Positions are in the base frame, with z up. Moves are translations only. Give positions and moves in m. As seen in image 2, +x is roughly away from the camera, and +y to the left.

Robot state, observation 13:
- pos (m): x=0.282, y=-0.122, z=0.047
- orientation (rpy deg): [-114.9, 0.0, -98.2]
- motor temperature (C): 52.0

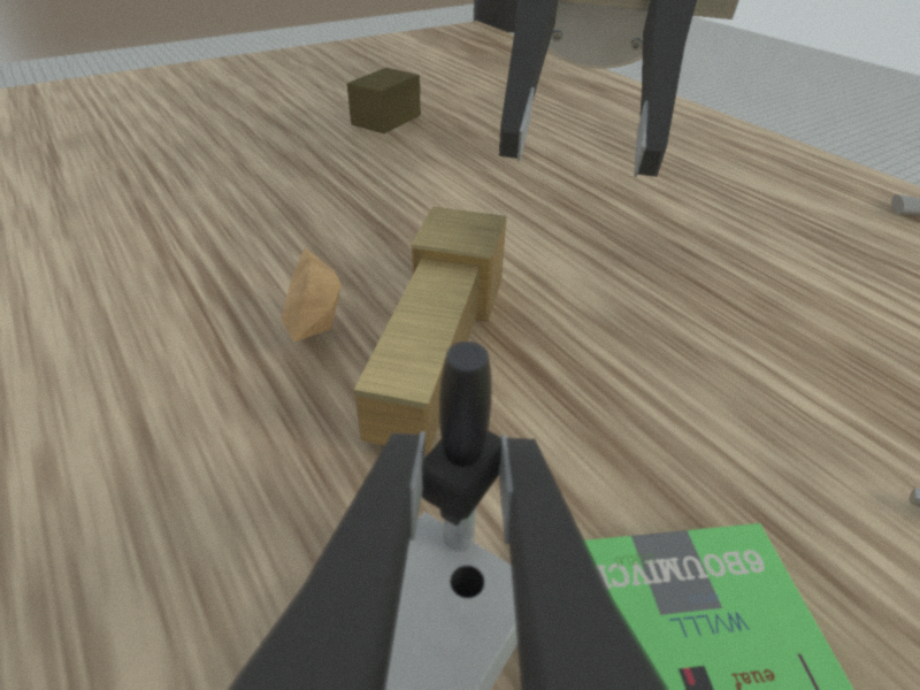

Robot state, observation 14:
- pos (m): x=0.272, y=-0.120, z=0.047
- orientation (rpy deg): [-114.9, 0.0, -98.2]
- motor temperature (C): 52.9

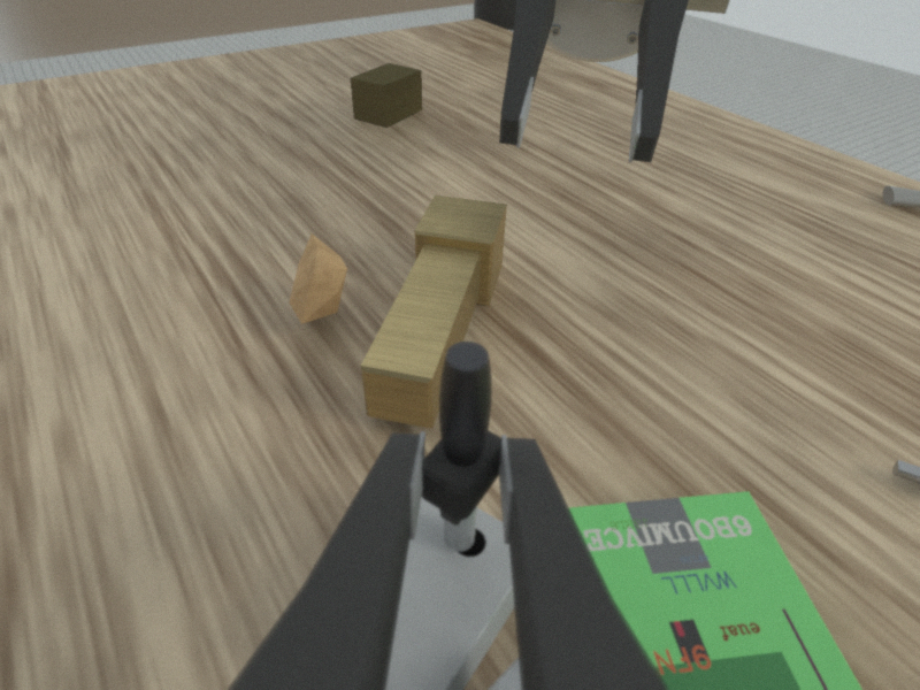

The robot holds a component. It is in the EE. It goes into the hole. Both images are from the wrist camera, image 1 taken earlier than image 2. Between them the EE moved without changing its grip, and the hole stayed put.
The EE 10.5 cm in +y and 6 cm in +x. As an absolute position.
x=0.332, y=-0.015, z=0.047
